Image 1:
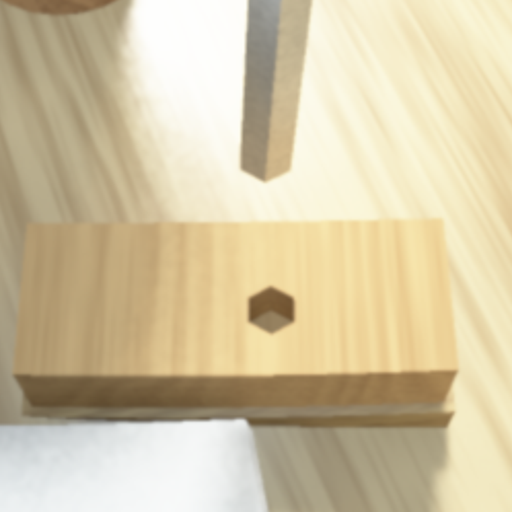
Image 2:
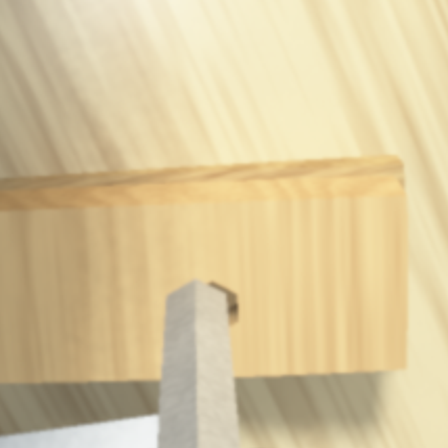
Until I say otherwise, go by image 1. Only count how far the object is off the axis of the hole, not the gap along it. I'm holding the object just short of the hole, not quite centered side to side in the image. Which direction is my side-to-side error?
Leftward.

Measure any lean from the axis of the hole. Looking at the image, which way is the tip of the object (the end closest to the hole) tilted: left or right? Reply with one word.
left

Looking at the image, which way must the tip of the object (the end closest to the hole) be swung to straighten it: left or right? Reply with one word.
right

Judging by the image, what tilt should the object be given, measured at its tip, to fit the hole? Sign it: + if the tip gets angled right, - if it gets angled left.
3°

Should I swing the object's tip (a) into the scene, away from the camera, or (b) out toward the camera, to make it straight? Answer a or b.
b

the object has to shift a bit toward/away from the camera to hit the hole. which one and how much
toward, 11 mm

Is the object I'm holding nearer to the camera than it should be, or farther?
It's farther than it should be.
